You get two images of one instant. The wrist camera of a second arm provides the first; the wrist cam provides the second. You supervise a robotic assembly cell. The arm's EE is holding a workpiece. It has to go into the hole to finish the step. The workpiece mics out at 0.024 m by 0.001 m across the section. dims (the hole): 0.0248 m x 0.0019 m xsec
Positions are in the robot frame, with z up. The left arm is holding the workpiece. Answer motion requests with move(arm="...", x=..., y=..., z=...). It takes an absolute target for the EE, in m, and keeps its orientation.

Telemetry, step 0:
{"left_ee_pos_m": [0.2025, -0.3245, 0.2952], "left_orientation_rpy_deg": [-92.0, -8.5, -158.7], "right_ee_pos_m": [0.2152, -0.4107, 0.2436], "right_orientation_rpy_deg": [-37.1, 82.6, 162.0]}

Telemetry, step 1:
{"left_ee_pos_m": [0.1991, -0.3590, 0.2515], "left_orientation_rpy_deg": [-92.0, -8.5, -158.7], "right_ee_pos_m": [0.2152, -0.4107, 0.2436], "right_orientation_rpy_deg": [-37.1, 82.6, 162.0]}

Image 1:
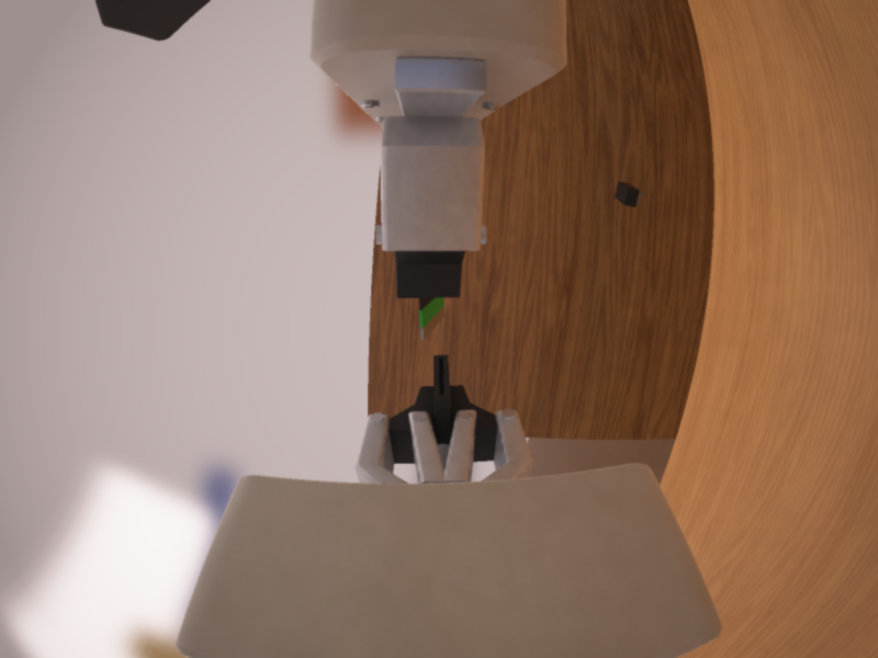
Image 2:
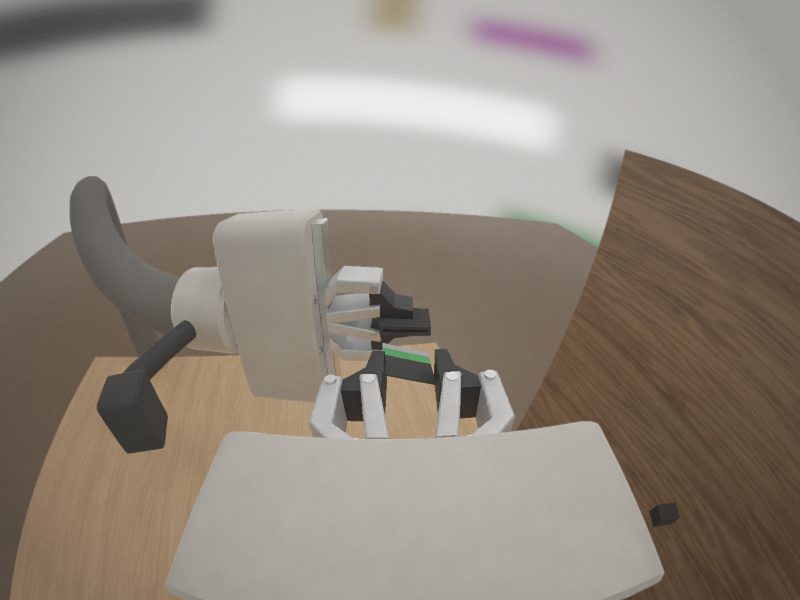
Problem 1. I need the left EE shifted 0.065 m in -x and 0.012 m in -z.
move(arm="left", x=0.1341, y=-0.3590, z=0.2395)
